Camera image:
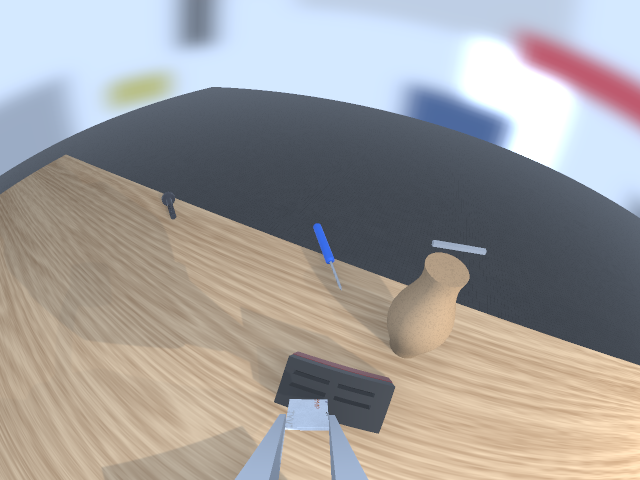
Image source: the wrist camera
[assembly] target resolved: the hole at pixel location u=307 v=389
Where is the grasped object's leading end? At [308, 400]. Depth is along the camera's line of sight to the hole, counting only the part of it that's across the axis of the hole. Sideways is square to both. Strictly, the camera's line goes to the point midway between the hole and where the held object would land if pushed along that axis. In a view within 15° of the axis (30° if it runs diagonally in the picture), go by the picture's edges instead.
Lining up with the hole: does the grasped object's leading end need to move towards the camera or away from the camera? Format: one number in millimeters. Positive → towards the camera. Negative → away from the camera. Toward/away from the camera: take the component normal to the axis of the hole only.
5.2

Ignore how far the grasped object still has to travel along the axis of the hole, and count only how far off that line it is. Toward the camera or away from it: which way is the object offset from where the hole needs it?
Away

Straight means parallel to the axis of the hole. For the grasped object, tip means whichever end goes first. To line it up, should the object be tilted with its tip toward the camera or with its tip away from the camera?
Tilt it 12° with its tip away from the camera.

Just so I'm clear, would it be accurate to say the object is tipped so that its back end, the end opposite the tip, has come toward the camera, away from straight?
No

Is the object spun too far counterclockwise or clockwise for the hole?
Counterclockwise

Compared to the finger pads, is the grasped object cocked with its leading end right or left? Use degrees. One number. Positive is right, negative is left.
0

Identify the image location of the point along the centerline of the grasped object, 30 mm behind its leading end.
[307, 427]

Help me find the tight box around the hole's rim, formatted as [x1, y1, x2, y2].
[288, 381, 325, 397]

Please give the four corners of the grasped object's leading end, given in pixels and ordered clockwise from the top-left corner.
[289, 398], [327, 399], [327, 402], [289, 401]

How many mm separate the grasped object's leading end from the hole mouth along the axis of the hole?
Unclear when looking along the axis: about 0 to 8 mm. A side view would settle it.

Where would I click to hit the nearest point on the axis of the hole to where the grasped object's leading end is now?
[306, 390]

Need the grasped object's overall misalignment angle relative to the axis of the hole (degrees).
18°
